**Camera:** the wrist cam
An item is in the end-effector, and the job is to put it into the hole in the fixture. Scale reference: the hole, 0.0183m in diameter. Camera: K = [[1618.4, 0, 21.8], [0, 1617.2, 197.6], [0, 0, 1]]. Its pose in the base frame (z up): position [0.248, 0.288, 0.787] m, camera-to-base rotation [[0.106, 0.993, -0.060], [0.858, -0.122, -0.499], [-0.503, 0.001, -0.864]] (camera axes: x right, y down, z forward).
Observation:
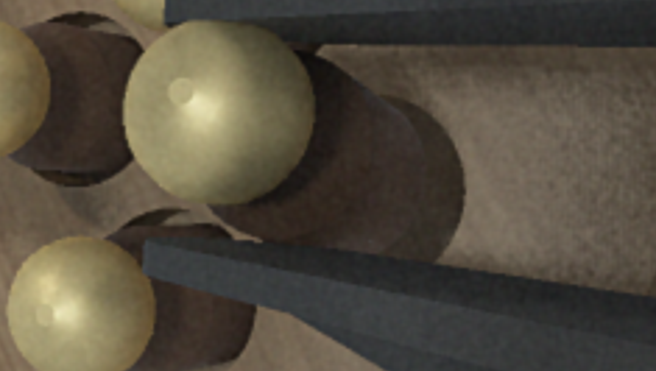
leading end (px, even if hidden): (341, 177)
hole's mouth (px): (368, 190)
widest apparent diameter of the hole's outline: 194 px
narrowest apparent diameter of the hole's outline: 187 px
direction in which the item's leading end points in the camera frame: [0.48, 0.16, 0.86]
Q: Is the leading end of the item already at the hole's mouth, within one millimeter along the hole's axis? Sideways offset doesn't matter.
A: no
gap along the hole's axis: 0.015 m
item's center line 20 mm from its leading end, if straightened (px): (252, 175)
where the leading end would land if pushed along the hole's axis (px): (393, 179)
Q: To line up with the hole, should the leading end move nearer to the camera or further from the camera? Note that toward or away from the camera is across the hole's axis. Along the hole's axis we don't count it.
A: further
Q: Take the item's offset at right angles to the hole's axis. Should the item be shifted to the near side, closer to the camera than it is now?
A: No
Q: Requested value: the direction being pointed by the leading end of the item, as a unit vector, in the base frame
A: [0.15, -0.04, -0.99]
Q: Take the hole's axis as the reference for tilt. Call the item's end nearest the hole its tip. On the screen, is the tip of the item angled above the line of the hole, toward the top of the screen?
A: No
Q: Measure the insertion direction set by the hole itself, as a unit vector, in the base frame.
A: [0.00, 0.00, -1.00]
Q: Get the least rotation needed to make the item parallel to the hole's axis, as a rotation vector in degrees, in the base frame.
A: [2, 9, 0]
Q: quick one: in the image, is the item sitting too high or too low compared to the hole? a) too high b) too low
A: a
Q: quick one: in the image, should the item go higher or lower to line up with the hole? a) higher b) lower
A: b
